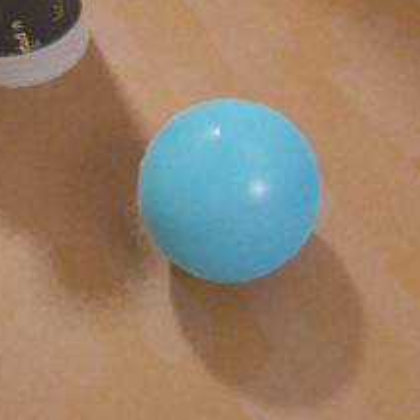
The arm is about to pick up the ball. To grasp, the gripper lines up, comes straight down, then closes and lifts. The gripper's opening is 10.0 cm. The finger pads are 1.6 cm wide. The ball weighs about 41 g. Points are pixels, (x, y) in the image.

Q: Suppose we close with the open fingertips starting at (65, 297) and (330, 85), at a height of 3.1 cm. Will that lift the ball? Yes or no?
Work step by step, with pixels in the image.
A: Way in: clear.
The fingers overlap it by 2.0 cm from their tips.
Width at the pads: 4.9 cm
Once gripped, the pads press on it about 10° from head-on.
Weight: about 41 g
Center of mass: (229, 190), 0.3 cm horizontally from the middle of where it's gripped
The pads can hold that.
Answer: Yes
